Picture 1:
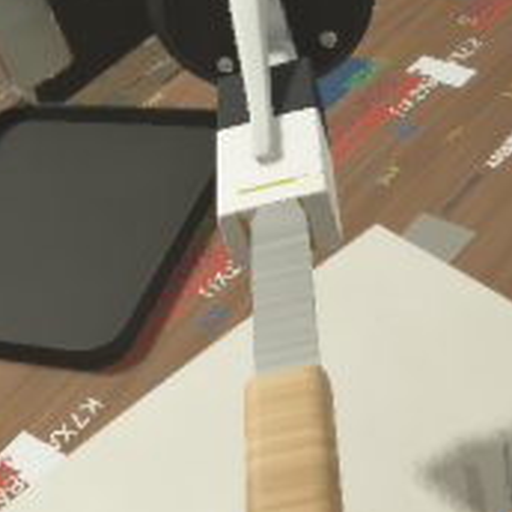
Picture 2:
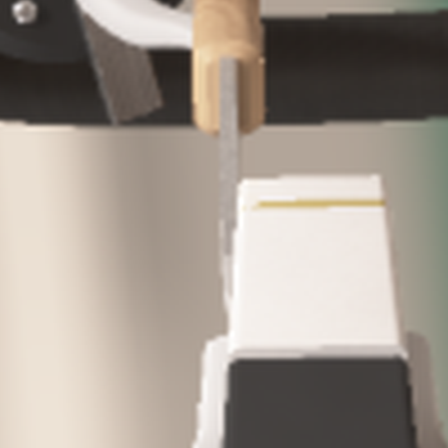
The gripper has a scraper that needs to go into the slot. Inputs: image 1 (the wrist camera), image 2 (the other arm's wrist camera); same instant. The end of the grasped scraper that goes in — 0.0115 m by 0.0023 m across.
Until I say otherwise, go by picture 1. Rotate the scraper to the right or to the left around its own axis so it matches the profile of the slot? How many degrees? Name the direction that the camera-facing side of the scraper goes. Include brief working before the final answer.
Across its leading end, its midline runs from (260, 206) to (295, 198)
Matched to the slot, that would run from (260, 206) to (295, 198)
So it's rolled about 0°
Final answer: 0°

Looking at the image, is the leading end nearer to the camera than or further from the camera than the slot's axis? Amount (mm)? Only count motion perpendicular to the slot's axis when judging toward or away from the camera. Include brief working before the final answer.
Picture 1: leading end at (277, 202), slot at (280, 231)
Picture 2: leading end at (232, 285), slot at (315, 279)
Let g be the gap along the axis, d the offset away from picture 1's camera, and s the offset to the right in picture 1
s ≈ -0.2 mm
In picture 1 it looks -6.1 mm out along the axis: 0.59 g + 0.81 d = -6.1
In picture 2 it looks -9.3 mm across the axis (right is positive): 0.98 d + 0.21 s = -9.3
Solving: g = 2.6 mm, d = -9.4 mm
Final answer: nearer, 9.4 mm

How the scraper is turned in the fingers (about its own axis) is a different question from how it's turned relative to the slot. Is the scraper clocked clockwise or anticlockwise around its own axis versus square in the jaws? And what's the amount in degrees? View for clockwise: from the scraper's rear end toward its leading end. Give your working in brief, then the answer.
Across its leading end, its midline runs from (260, 206) to (295, 198)
Square in the fingers, that would run from (259, 203) to (296, 201)
So it's rolled about 12° anticlockwise
Final answer: anticlockwise, 12°

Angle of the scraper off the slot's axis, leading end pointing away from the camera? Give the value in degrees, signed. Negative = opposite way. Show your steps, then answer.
Leading end at (277, 202)
50 mm back along its center line: (286, 354)
If it were straight, that would be at (288, 362)
The difference has a component of 8.3 px nearer to the camera
At about 4.14 px/mm, that's 8.3 / 4.14 = 2.0 mm
Its rear end leans asin(2.0 / 50) = 2° that way, so its leading end points further from the camera
Final answer: 2
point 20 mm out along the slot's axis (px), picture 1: (284, 288)
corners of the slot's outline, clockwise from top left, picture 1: (247, 230), (308, 215), (313, 232), (253, 246)
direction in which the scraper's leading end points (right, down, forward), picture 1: [-0.02, -0.77, 0.64]
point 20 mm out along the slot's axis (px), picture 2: (313, 201)
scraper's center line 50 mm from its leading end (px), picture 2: (229, 115)
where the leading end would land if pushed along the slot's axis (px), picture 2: (231, 296)
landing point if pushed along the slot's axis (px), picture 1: (277, 195)
